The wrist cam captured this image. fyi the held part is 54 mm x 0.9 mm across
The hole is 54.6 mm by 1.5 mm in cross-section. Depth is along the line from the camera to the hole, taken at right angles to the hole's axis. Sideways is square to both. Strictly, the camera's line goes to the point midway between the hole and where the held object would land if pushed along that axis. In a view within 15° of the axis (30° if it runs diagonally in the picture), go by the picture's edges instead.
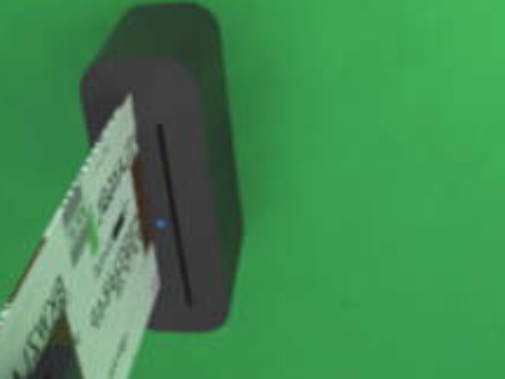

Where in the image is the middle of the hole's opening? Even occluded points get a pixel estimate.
(175, 222)

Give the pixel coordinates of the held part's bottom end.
(143, 195)

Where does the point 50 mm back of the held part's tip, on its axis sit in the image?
(82, 337)

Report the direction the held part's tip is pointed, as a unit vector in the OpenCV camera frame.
[0.05, -0.42, 0.91]

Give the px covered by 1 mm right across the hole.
4.1

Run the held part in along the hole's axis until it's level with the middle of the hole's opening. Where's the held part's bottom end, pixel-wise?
(145, 190)

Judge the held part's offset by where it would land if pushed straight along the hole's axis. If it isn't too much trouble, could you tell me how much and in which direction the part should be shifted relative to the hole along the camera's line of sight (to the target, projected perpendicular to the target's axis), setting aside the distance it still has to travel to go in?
6.2 mm away from the camera

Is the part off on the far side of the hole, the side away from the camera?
No

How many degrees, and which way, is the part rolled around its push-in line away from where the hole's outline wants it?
2° clockwise.

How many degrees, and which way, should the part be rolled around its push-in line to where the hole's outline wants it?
2° counterclockwise.

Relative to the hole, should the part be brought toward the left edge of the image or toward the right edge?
It should be brought toward the right edge.

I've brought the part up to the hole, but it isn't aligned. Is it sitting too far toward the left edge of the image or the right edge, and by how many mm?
The left edge, 9.4 mm

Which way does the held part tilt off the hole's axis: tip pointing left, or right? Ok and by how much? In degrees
right, 2°

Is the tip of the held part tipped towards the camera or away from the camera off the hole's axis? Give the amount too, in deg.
towards, 1°

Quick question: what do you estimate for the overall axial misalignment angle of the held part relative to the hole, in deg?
2°
